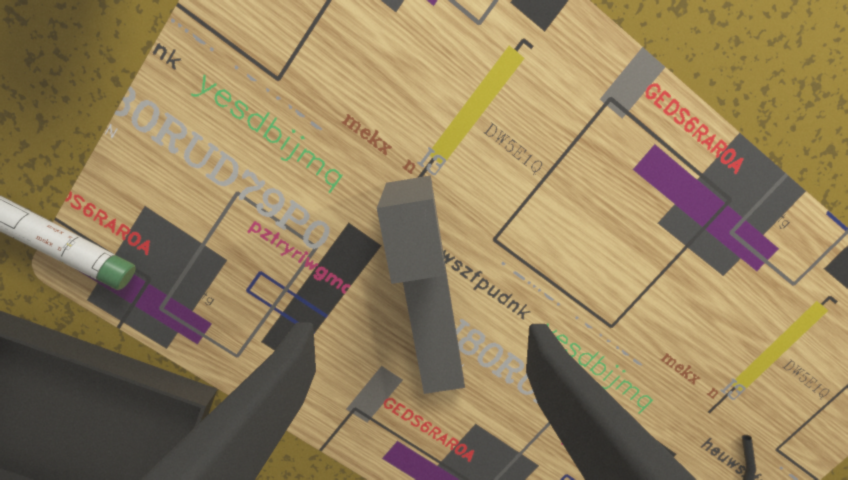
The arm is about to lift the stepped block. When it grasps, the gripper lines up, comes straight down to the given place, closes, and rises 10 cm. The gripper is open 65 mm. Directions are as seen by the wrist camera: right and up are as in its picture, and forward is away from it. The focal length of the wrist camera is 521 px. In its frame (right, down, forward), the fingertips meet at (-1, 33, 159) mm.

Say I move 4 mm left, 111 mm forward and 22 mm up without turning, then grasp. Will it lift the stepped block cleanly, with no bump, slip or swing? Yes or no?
No

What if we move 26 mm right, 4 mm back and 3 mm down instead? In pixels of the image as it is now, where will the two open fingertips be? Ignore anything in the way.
(397, 362) and (615, 363)

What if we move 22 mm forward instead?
(327, 335) and (514, 336)

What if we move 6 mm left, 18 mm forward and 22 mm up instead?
(309, 273) and (500, 274)
